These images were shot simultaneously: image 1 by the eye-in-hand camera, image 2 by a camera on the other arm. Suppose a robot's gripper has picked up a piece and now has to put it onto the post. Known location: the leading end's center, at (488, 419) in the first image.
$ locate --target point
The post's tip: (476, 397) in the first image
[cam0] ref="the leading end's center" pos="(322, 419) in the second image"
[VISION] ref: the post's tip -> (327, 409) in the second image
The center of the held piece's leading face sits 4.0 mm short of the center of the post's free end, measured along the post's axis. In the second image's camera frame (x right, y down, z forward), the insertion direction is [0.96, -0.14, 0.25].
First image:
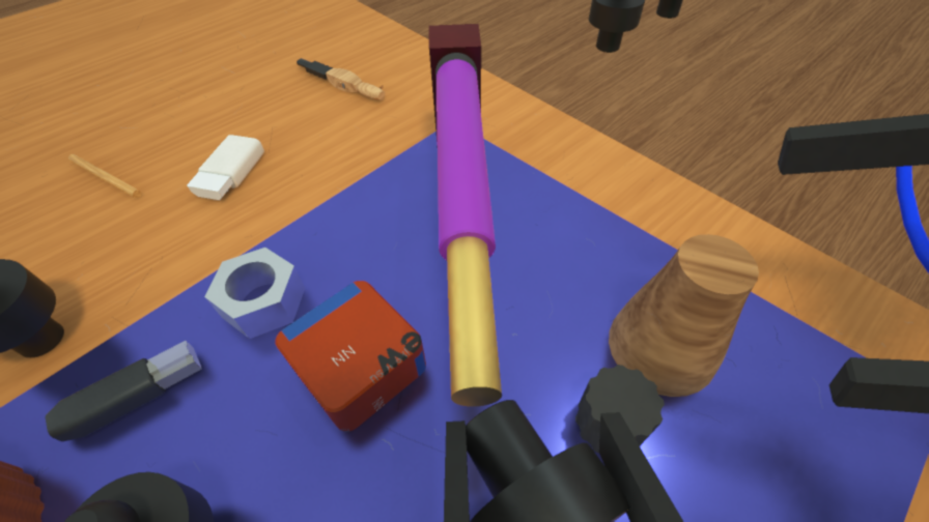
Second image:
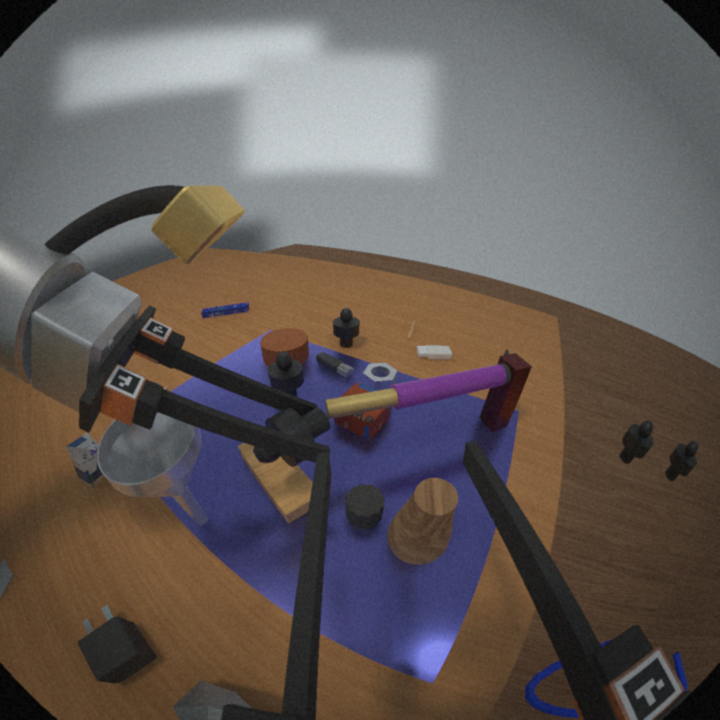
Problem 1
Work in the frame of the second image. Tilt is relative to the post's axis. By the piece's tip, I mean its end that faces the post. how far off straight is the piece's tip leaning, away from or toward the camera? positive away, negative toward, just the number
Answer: +21°
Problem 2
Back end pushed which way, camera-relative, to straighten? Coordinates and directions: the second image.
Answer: Away from the camera.
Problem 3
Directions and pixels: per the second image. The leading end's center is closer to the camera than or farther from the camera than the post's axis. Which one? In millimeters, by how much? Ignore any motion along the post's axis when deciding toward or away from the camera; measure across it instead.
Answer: farther, 1.9 mm
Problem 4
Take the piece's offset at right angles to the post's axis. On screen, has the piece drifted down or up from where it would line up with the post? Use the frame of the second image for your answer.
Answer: Down
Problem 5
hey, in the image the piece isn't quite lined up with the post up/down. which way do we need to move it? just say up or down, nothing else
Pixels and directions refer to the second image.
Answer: up
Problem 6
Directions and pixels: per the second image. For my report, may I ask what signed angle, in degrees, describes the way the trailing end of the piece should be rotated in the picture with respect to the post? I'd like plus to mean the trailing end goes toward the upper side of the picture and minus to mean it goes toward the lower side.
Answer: +18°
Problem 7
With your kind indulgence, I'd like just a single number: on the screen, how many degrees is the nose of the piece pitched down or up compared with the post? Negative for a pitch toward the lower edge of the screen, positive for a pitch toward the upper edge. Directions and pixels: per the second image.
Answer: +18°
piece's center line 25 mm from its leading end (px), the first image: (545, 511)
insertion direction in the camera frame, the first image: [-0.05, -0.80, 0.60]
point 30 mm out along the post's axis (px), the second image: (282, 416)
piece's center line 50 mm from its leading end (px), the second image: (258, 455)
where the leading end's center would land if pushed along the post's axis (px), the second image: (328, 418)
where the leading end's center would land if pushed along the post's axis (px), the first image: (486, 404)
